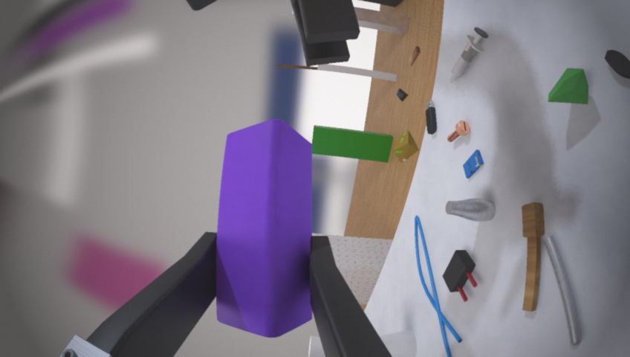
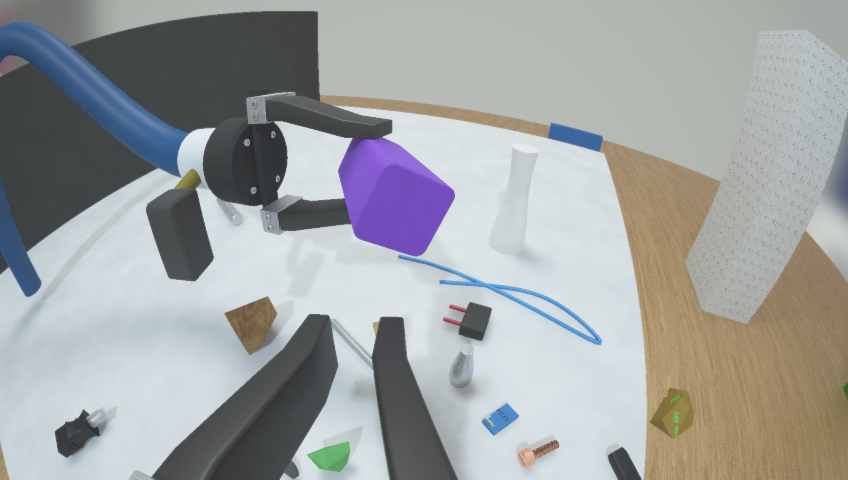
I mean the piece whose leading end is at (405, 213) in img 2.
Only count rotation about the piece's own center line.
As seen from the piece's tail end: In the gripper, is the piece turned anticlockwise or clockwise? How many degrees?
26° anticlockwise
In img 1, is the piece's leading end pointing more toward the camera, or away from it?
away
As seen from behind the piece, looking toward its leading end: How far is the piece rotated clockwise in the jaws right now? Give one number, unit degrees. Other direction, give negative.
-26
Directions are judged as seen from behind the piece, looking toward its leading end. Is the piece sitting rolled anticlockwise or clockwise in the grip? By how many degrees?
26° anticlockwise
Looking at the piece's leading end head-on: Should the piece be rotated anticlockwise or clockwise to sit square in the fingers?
anticlockwise
